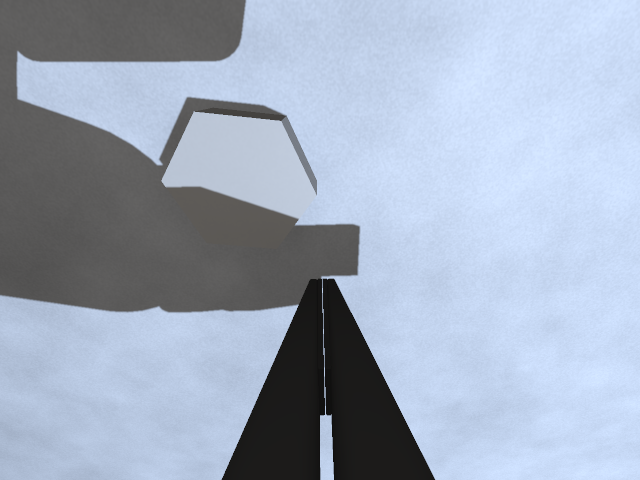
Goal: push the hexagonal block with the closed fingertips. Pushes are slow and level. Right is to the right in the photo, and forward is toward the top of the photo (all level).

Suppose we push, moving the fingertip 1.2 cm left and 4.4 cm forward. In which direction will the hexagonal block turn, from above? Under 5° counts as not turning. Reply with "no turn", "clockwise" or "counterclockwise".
counterclockwise
